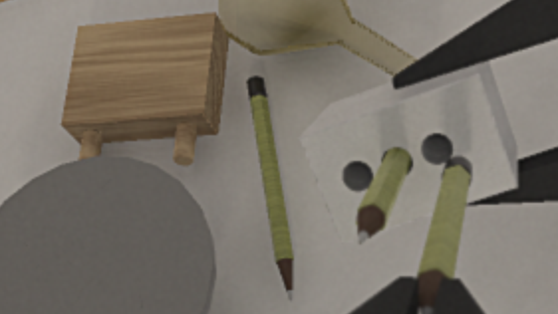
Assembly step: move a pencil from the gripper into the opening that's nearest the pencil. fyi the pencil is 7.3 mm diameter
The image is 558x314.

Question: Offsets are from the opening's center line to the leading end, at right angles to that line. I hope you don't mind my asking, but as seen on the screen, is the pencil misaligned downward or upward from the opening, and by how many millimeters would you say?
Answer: Downward, 3 mm
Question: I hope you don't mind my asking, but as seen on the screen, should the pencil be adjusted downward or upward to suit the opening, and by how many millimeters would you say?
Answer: Upward, 3 mm
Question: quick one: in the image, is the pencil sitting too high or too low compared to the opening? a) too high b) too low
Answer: b
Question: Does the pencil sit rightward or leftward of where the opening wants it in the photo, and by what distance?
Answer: Rightward, 6 mm
